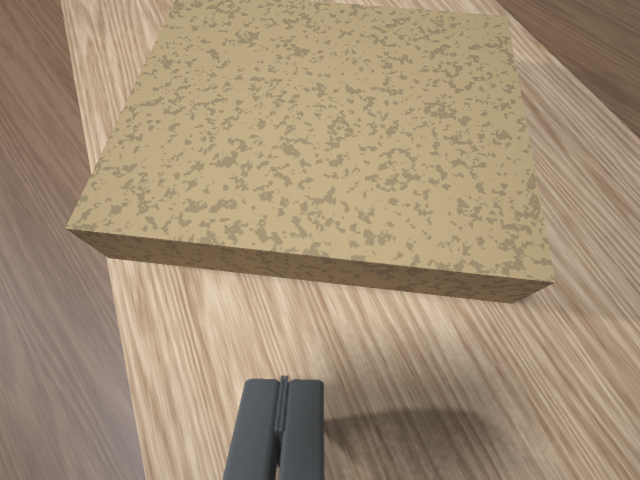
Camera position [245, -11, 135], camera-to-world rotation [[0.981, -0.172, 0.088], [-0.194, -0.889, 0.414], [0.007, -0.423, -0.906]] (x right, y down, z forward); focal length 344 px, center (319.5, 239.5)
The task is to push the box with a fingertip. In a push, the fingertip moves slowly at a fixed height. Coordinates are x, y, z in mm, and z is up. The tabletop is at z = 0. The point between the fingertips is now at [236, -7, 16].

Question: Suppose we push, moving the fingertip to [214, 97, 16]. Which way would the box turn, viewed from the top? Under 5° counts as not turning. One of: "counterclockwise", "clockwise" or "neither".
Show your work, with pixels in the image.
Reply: The push goes from [285, 394] to [199, 148].
In the image, it goes mostly up.
The center of mass is at [324, 126].
The push's line passes left of the center of mass.
Pushing up, left of the center of mass, turns it clockwise.
Answer: clockwise

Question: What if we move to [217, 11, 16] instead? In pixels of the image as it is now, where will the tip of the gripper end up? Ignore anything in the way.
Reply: [221, 347]
